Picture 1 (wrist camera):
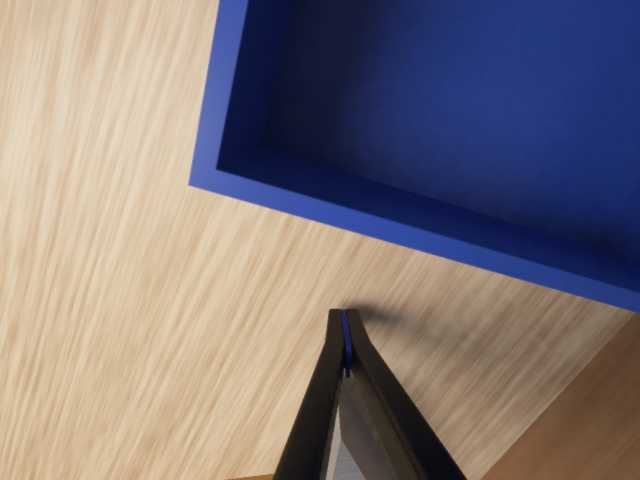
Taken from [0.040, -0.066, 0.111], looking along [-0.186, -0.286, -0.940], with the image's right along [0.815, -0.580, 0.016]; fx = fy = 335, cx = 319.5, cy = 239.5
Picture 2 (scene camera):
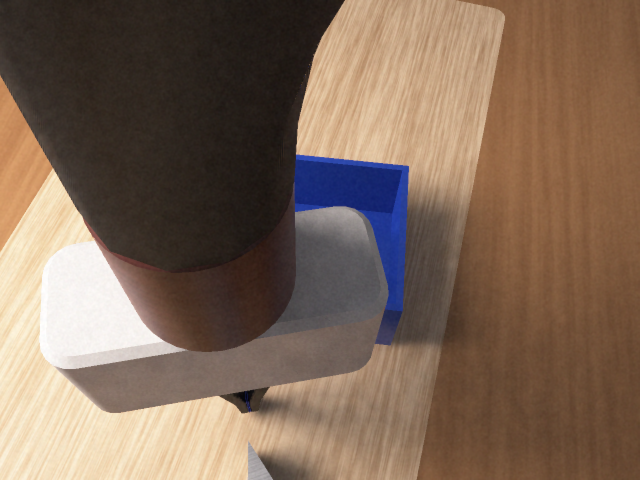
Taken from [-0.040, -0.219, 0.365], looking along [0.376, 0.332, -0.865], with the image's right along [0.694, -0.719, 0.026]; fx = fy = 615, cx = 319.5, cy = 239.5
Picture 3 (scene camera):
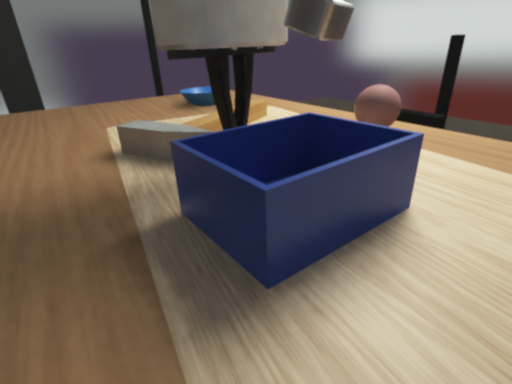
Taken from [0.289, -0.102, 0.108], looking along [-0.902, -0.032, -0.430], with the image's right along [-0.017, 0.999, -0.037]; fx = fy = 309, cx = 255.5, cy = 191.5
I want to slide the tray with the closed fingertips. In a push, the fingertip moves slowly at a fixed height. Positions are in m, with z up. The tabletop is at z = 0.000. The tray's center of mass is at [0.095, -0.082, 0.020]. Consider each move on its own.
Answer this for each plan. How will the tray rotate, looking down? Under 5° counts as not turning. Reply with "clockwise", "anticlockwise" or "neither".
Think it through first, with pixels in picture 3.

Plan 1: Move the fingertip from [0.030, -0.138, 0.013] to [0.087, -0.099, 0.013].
Center of mass: [294, 184]
Path: [224, 164] to [270, 190]
Looking along the push, its line passes 0.009 m right of the center of mass.
Pushing on the right turns it counterclockwise.
Answer: anticlockwise

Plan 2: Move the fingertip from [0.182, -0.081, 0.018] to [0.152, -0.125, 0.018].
Center of mass: [294, 184]
Path: [317, 270] to [223, 234]
Looking along the push, its line passes 0.072 m left of the center of mass.
Pushing on the left turns it clockwise.
Answer: clockwise

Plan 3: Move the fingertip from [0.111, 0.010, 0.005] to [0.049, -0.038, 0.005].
Center of mass: [294, 184]
Path: [439, 212] to [342, 177]
Looking along the push, its line passes 0.063 m right of the center of mass.
Pushing on the right turns it counterclockwise.
Answer: anticlockwise

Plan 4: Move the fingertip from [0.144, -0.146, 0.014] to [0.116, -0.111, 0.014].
Center of mass: [294, 184]
Path: [187, 233] to [253, 207]
Looking along the push, its line passes 0.001 m left of the center of mass.
That leaves almost no lever to turn it.
Answer: neither

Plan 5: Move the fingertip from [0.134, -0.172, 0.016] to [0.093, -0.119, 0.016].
Center of mass: [294, 184]
Path: [147, 222] to [241, 190]
Looking along the push, its line passes 0.024 m left of the center of mass.
Pushing on the left turns it clockwise.
Answer: clockwise
